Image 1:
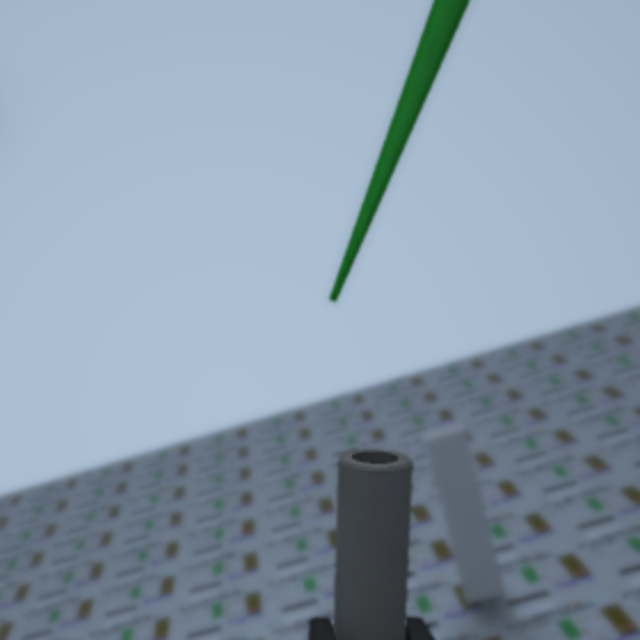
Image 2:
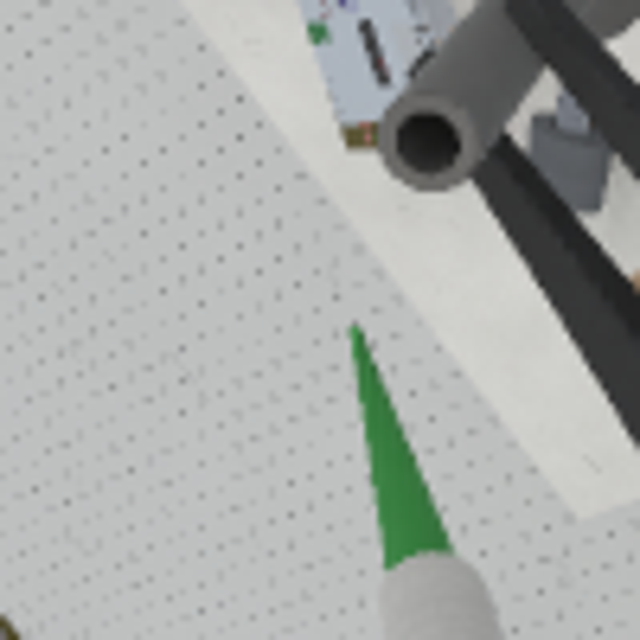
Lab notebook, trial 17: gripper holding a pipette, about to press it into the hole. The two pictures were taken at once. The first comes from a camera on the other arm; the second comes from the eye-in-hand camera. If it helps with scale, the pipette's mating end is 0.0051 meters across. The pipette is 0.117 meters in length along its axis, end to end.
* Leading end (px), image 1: (332, 300)
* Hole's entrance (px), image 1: (375, 457)
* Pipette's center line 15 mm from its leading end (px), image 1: (383, 173)
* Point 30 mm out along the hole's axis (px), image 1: (383, 214)
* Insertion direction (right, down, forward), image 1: [0.00, 0.97, 0.22]
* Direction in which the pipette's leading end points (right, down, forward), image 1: [-0.32, 0.88, 0.36]
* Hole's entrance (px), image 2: (427, 143)
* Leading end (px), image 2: (355, 331)
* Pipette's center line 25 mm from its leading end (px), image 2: (385, 437)
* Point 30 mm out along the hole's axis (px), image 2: (334, 263)
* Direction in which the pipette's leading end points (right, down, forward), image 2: [-0.01, -0.31, 0.95]
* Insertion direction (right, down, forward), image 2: [0.34, -0.37, 0.86]
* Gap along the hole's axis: 20.5 mm
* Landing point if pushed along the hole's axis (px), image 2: (416, 245)
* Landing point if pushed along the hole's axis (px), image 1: (328, 473)

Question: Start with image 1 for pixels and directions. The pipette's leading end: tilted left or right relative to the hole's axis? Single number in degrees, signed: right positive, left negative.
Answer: -20

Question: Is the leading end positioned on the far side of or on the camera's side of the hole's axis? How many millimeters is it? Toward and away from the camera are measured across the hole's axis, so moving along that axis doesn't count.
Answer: 8.0 mm to the camera's side

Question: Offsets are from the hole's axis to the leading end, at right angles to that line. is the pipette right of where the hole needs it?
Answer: no

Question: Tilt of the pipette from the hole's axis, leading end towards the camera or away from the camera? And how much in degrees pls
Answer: 6° away

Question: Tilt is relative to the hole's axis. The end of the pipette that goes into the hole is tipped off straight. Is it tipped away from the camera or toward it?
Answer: away

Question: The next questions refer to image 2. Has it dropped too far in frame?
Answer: Yes

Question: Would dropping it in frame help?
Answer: No
